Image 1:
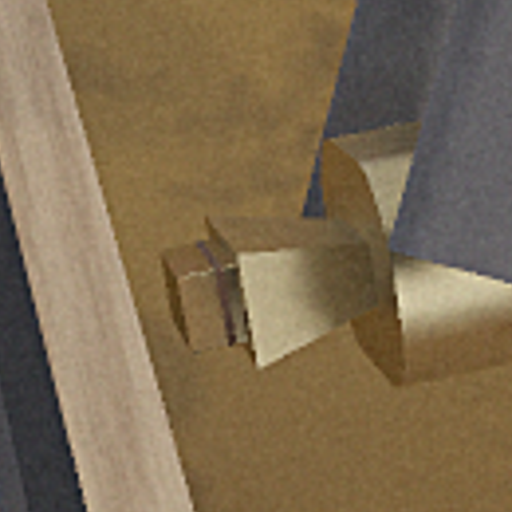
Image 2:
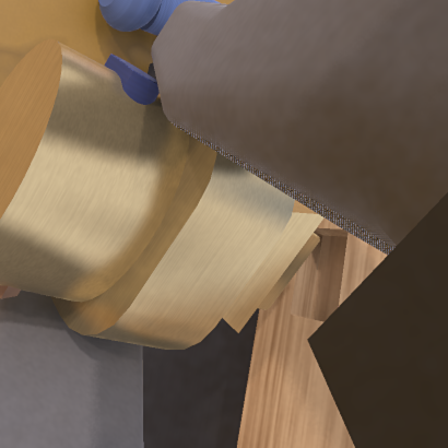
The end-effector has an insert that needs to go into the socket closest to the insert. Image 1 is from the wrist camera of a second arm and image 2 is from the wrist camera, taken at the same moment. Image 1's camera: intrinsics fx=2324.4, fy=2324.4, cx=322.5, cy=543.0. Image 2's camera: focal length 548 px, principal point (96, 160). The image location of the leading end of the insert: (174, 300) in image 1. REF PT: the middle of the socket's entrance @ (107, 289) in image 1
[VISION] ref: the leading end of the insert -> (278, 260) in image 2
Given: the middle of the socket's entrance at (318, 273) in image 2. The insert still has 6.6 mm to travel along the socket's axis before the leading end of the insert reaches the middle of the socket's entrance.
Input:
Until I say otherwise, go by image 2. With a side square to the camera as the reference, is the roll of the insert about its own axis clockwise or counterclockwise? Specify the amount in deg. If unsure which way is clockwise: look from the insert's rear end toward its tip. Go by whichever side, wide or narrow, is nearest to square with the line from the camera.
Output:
20 deg clockwise

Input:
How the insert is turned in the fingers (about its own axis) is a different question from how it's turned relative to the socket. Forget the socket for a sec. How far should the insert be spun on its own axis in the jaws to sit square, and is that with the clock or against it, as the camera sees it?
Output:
6 degrees with the clock

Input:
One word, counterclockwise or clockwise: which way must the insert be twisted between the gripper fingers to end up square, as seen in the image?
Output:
clockwise

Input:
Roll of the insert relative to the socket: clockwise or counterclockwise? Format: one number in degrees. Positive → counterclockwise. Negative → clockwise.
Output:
-32

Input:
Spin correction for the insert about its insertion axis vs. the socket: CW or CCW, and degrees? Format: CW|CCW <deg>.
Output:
CCW 32

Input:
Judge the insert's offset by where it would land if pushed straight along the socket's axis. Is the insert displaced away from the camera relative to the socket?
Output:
Yes

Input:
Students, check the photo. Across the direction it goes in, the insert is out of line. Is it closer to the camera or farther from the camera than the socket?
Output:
Farther

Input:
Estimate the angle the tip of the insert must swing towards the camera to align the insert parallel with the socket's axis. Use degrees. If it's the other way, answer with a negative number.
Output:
2
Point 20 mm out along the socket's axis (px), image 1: (303, 254)
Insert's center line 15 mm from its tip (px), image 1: (319, 270)
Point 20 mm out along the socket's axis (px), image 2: (236, 244)
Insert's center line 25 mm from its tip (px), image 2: (169, 221)
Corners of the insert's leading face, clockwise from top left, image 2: (288, 214), (320, 240), (268, 309), (241, 279)
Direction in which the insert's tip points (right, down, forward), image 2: [0.78, 0.31, 0.55]
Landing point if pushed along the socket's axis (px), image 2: (303, 269)
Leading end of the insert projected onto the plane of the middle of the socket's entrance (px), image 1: (110, 312)
